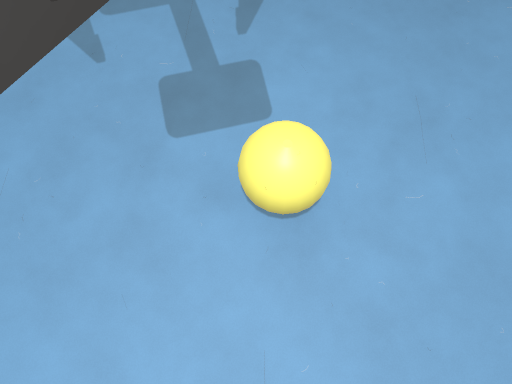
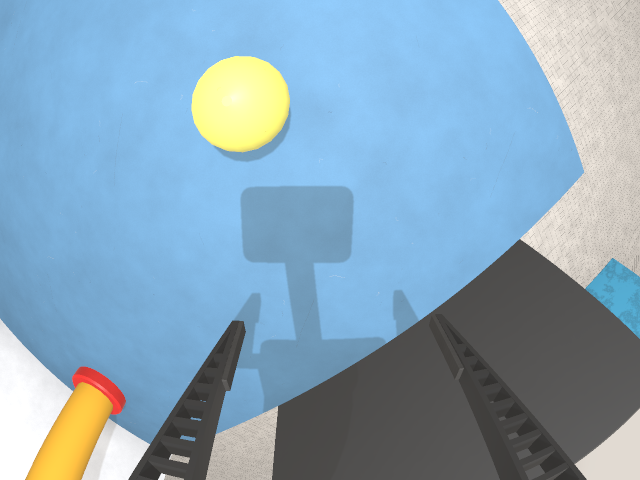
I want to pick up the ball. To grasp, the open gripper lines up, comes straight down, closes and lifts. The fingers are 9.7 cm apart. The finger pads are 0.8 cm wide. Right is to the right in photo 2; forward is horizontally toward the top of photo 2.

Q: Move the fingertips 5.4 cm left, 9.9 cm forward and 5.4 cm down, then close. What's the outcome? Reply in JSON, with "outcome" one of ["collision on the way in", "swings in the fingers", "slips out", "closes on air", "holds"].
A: {"outcome": "holds"}

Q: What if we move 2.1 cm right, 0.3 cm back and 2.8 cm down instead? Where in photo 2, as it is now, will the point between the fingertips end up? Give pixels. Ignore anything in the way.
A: [370, 299]

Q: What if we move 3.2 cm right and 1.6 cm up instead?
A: [409, 343]

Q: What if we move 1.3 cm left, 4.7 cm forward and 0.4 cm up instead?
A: [311, 244]

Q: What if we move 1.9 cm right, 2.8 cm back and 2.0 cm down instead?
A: [365, 337]
